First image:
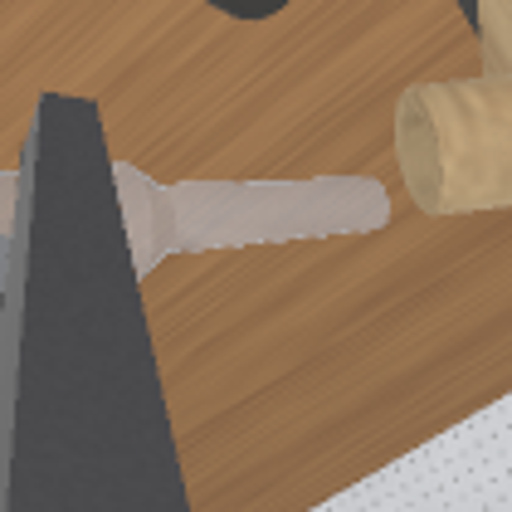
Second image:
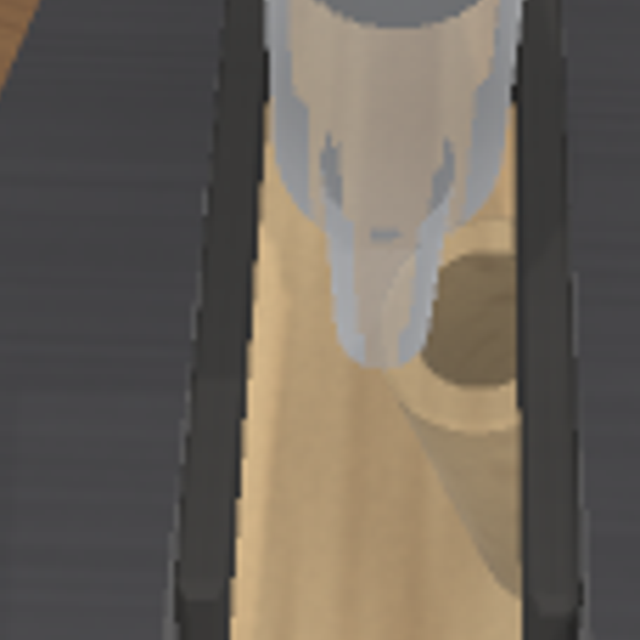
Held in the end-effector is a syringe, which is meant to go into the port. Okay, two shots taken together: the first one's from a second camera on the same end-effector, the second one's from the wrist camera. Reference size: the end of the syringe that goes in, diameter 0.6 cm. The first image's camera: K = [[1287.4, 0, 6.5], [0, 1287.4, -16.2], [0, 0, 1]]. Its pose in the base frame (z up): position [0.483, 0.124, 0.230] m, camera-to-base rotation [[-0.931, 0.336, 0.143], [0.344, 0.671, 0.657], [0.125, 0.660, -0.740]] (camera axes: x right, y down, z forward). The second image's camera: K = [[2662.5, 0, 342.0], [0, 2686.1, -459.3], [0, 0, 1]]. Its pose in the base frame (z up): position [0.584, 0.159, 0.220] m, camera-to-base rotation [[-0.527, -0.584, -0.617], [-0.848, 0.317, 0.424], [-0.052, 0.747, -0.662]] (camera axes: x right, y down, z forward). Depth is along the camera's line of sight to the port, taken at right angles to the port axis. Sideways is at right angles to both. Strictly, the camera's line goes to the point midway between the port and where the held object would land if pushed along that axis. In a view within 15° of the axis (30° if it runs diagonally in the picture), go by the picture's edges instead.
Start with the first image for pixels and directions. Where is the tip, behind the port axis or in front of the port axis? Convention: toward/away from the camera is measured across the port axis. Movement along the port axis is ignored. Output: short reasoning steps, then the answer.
The first image: tip at (373, 203), port at (417, 151)
The second image: tip at (382, 322), port at (483, 318)
Let g be the gap along the axis, d the offset away from the first image's camera, and s the offset downward in the first image
s ≈ 4.2 mm
In the first image it looks 4.7 mm out along the axis: 0.94 g + 0.34 d - 0.01 s = 4.7
In the second image it looks 2.0 mm out along the axis: 0.47 g + 0.77 d - 0.42 s = 2.0
Solving: g = 4.2 mm, d = 2.3 mm
So: Behind
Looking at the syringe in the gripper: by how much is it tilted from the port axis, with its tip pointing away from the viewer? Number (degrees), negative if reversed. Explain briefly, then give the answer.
If it were straight, the syringe would be seen about 72° from end-on
It's seen about 56° from end-on
Its back end leans 72 - 56 = 16° toward the viewer, so its tip points away from the viewer
So: 16
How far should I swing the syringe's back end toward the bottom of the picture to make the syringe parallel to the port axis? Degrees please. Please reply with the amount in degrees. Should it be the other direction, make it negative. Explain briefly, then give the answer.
Tip at (373, 203)
20 mm back along its center line: (179, 218)
If it were straight, that would be at (162, 230)
The difference has a component of 11.4 px toward the top of the picture
At about 11.34 px/mm, that's 11.4 / 11.34 = 1.0 mm
Its back end leans asin(1.0 / 20) = 3° that way, so its tip points toward the bottom of the picture
So: 3
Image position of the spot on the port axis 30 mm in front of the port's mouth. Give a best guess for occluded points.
(95, 192)
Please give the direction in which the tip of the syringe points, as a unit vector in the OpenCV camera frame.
[0.95, -0.01, 0.32]
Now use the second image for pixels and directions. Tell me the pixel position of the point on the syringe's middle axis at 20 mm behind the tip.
(387, 178)
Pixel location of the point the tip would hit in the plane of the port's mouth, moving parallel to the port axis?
(400, 357)
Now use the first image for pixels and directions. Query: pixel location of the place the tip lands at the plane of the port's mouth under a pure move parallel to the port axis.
(416, 197)
